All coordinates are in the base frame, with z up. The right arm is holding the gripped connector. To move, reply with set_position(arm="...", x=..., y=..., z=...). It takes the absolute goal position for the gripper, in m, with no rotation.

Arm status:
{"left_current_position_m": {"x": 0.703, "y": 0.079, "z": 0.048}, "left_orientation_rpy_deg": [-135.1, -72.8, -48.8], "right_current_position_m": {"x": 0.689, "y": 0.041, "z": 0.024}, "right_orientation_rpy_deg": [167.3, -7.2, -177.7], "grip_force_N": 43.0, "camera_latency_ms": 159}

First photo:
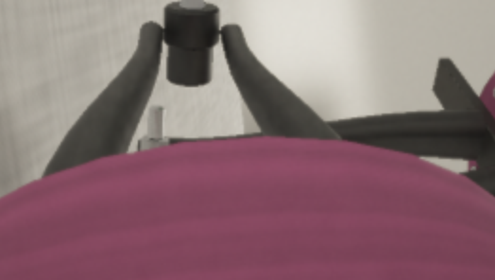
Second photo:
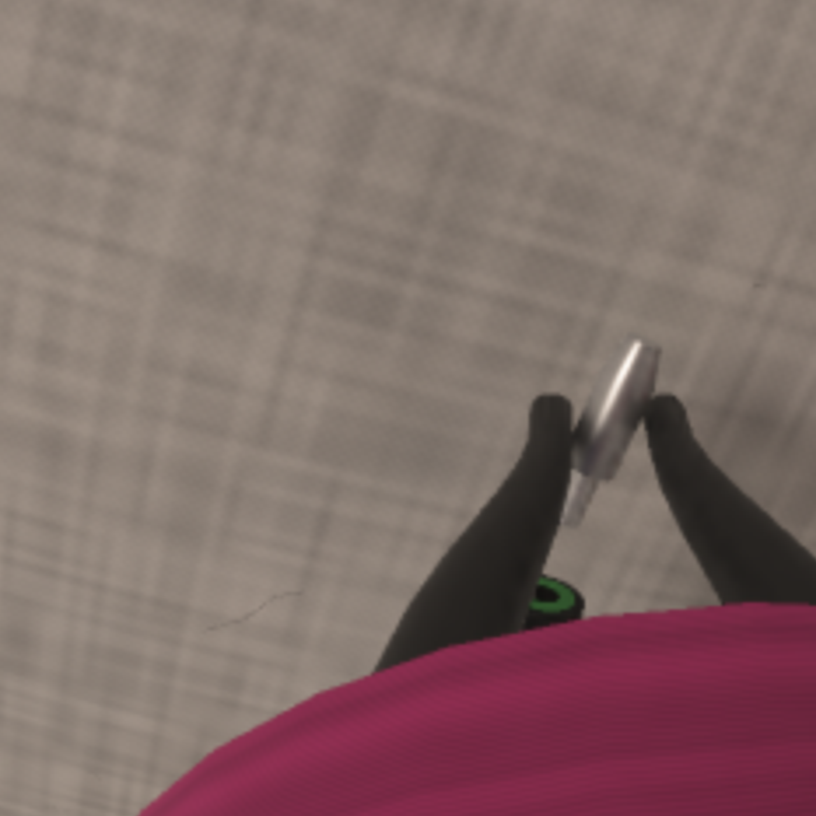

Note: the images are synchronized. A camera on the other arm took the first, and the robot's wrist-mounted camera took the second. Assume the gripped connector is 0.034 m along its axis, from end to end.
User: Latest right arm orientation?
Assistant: [167.3, -7.2, -177.7]

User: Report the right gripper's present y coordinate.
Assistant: 0.041
